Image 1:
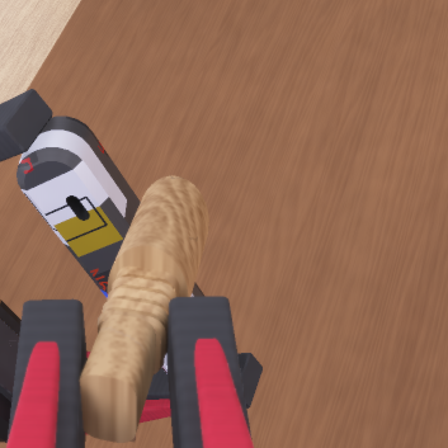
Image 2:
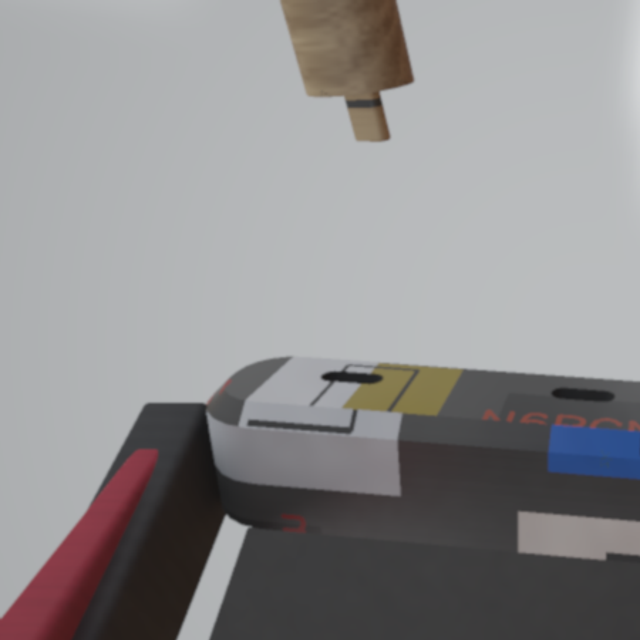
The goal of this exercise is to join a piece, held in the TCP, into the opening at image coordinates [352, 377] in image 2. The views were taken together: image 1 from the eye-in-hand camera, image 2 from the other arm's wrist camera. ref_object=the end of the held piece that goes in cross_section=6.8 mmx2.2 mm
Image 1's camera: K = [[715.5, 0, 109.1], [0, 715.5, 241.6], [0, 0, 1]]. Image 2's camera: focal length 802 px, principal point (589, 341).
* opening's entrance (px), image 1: (77, 208)
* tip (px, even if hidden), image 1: (180, 200)
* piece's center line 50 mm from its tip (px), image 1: (112, 393)
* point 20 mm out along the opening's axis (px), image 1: (65, 264)
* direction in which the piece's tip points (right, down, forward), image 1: [0.26, -0.55, 0.80]
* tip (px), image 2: (373, 139)
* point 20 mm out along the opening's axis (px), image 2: (338, 218)
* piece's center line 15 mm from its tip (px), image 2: (346, 33)
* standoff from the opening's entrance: 24.0 mm
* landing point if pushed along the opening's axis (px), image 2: (383, 293)
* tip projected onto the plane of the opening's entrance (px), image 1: (183, 133)
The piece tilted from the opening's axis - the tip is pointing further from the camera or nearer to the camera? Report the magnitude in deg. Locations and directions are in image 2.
further, 1 degree
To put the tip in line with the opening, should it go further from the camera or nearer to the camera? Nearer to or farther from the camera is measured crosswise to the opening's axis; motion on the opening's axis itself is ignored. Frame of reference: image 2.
nearer
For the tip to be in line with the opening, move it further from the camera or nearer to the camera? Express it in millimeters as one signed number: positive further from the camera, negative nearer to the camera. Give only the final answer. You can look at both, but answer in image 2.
-31.2
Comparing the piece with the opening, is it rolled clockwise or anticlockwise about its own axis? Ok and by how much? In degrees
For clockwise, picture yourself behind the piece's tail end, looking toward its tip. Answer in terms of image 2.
clockwise, 29 degrees
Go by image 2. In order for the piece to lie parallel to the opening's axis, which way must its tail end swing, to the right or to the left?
right
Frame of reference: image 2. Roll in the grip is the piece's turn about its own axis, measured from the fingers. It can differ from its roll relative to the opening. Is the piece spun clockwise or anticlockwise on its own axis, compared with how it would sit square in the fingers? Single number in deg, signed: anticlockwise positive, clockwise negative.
-1
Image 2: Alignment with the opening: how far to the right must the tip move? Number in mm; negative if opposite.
-5.0
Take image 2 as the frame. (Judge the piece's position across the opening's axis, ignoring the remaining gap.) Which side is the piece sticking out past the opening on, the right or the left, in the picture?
right
